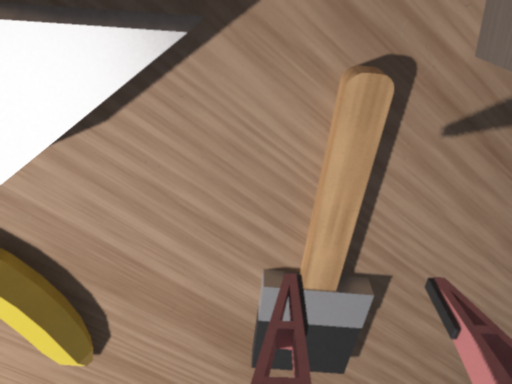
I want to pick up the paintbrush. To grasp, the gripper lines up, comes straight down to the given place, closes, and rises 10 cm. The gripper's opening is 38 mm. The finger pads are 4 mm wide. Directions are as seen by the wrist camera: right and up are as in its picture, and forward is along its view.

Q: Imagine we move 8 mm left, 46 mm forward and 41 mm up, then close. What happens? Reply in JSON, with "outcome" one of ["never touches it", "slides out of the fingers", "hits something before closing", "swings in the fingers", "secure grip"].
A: {"outcome": "hits something before closing"}

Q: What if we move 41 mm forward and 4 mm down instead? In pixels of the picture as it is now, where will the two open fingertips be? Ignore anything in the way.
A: (290, 266) and (381, 268)

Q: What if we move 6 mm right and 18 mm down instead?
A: (321, 336) and (445, 339)

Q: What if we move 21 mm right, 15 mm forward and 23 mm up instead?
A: (356, 203) and (466, 206)

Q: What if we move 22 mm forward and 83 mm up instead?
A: (293, 37) and (397, 40)
